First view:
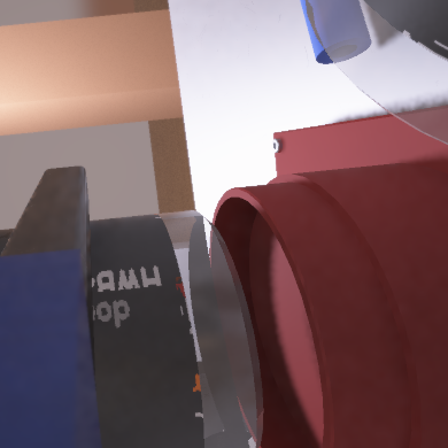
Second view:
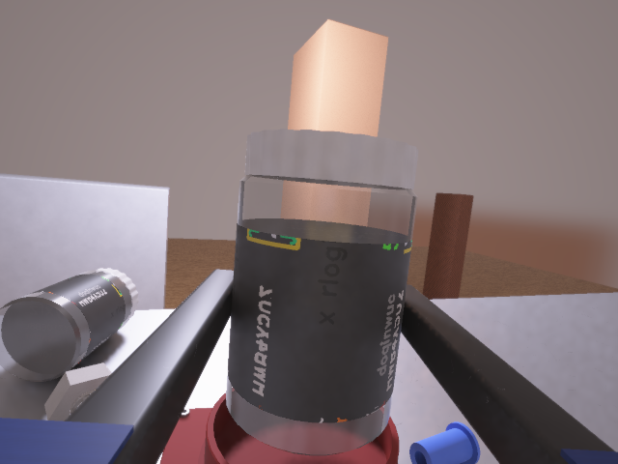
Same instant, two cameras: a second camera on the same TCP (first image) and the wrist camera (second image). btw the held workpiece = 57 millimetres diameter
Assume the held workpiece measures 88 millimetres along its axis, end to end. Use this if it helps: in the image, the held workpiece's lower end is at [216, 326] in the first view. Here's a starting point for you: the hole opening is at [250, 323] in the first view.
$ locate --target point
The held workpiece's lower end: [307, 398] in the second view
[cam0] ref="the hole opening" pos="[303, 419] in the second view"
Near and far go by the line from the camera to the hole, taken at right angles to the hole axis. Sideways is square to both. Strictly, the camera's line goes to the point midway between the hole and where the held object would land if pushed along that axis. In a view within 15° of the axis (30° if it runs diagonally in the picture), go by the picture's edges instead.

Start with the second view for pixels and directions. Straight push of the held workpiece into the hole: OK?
Yes. It's lined up and straight, so guide it straight in.
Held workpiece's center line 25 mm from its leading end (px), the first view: [114, 336]
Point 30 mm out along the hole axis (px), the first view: [128, 335]
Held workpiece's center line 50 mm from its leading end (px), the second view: [320, 260]
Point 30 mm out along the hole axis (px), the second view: [311, 339]
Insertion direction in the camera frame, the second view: [-0.09, 0.99, 0.12]
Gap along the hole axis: 8.5 mm
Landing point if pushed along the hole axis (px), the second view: [305, 420]
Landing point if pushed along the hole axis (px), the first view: [251, 322]
